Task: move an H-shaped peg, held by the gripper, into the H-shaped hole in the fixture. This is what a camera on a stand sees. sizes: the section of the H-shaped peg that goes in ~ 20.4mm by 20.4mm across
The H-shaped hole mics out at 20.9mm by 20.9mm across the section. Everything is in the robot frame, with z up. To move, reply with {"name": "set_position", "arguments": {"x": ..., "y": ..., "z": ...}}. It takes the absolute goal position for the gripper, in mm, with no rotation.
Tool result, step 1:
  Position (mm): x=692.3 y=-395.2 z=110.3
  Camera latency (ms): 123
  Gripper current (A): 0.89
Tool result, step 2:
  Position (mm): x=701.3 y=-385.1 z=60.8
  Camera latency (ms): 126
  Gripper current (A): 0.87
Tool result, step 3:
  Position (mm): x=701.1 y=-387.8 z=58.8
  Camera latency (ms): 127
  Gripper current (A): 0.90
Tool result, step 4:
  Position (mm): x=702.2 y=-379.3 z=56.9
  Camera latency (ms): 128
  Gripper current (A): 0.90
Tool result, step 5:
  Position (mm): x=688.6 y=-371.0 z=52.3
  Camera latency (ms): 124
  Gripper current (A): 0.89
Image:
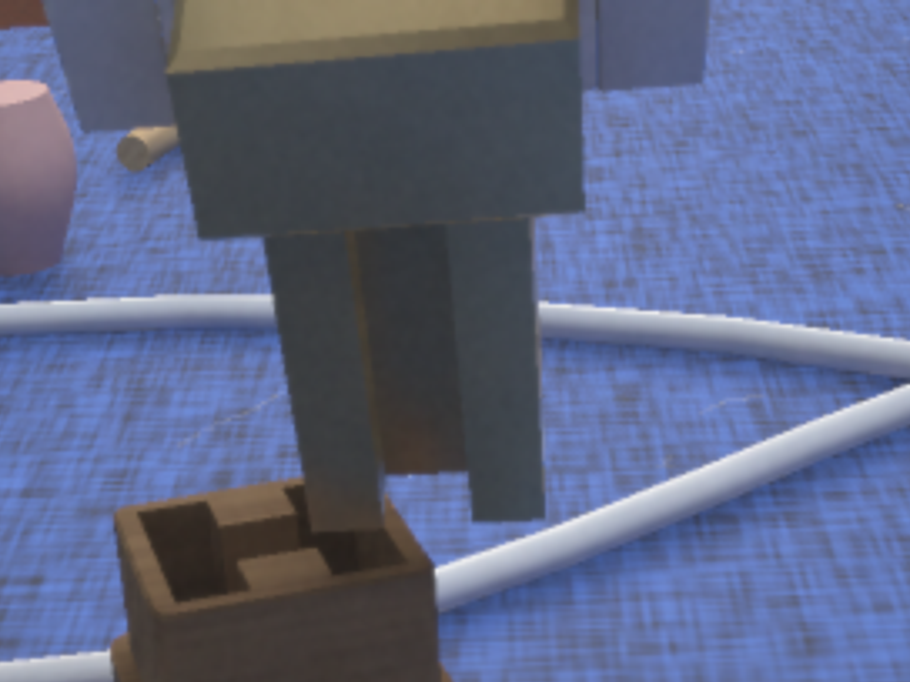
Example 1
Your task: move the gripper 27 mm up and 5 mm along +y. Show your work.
Now at x=688.6 y=-371.0 z=52.3
Move by x=0.0 y=5.0 z=27.0
x: 688.6 + 0.0 = 688.6
y: -371.0 + 5.0 = -366.0
z: 52.3 + 27.0 = 79.3
Answer: {"name": "set_position", "arguments": {"x": 688.6, "y": -366.0, "z": 79.3}}

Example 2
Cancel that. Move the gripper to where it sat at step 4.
{"name": "set_position", "arguments": {"x": 702.2, "y": -379.3, "z": 56.9}}

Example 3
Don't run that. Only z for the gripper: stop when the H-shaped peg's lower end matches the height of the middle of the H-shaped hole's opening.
{"name": "set_position", "arguments": {"x": 688.6, "y": -371.0, "z": 46.7}}
